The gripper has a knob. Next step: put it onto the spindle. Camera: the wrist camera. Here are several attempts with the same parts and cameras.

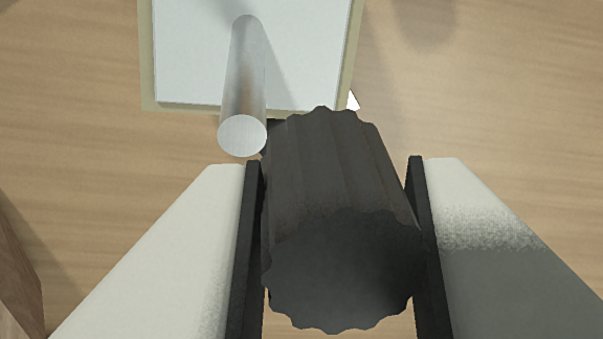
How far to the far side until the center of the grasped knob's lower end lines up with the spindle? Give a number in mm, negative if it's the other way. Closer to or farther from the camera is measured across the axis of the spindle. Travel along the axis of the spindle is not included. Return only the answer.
2

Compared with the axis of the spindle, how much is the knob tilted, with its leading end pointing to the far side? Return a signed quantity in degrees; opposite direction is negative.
0

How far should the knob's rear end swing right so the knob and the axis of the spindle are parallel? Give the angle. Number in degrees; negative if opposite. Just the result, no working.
0
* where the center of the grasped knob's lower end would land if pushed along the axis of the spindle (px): (314, 117)
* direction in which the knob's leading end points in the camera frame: [-0.16, -0.48, 0.86]

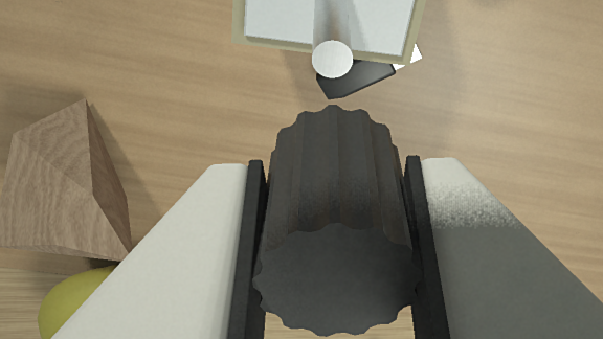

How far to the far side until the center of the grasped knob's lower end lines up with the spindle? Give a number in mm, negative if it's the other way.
0

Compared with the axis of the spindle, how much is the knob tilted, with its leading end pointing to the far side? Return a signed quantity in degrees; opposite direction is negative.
0

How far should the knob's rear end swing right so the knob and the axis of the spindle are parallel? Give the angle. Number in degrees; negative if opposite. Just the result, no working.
0
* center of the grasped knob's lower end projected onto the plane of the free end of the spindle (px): (332, 59)
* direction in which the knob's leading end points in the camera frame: [-0.05, -0.55, 0.83]

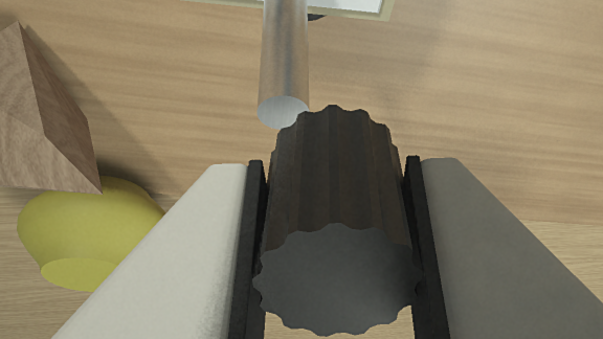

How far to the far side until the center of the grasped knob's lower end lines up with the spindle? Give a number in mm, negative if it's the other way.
1

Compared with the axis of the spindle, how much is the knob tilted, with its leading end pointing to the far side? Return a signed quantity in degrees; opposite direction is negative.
18

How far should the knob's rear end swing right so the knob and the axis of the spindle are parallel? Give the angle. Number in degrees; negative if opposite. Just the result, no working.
2
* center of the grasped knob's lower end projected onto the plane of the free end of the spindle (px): (332, 108)
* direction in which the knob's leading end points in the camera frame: [-0.05, -0.55, 0.83]
